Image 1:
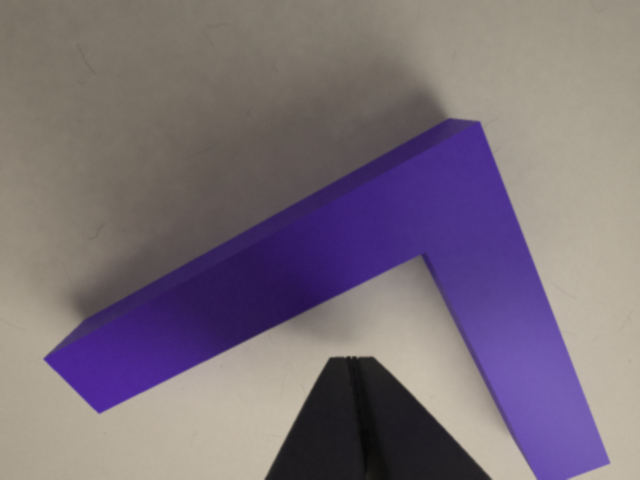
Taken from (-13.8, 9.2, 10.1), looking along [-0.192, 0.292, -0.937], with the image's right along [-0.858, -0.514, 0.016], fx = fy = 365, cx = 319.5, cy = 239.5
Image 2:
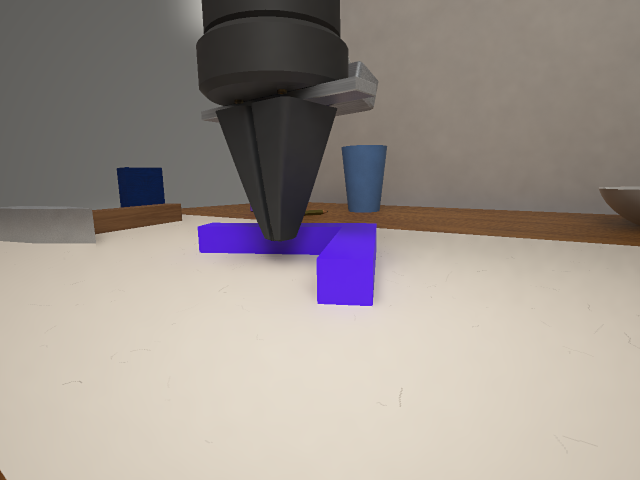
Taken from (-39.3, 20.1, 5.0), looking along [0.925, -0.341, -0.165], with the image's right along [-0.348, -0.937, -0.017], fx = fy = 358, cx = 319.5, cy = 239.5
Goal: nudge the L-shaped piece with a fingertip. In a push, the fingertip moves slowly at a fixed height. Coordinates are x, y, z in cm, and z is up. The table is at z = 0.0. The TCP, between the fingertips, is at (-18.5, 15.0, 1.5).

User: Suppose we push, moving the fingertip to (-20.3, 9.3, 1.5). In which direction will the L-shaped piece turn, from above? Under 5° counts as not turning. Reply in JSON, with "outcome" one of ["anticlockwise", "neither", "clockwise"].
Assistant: {"outcome": "anticlockwise"}

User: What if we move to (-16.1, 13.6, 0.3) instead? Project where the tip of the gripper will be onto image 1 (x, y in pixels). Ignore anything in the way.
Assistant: (303, 282)

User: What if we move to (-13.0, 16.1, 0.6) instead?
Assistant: (171, 305)
